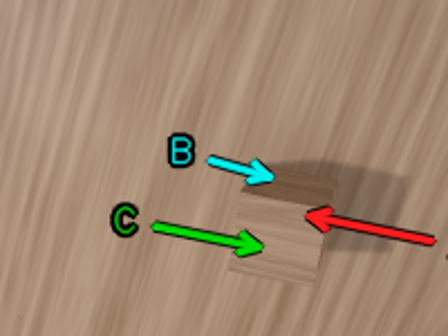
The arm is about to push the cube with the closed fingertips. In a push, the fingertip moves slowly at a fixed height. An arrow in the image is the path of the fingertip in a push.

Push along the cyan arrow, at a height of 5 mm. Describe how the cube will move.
It slides, and turns clockwise by about 35° (seen from above).
